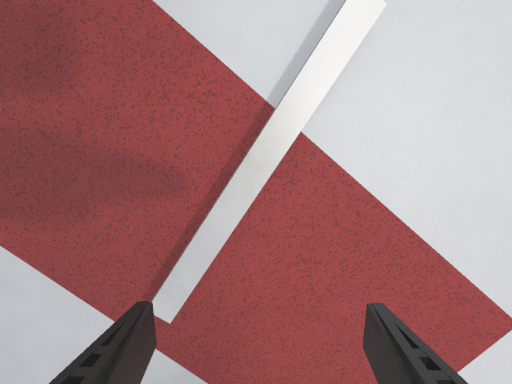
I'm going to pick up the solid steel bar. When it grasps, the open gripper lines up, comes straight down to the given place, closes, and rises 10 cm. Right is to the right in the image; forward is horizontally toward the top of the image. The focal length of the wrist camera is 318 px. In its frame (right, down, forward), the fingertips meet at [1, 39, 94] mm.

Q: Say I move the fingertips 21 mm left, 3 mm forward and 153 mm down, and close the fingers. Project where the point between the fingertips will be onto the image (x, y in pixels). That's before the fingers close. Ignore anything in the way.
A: [232, 185]

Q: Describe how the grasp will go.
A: It swings in the fingers, since they grip too far from its center of mass.
